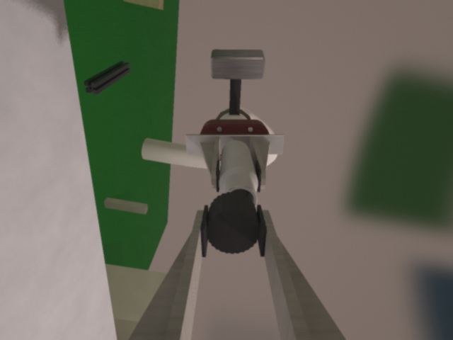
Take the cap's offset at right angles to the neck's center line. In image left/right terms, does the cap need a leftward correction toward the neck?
No
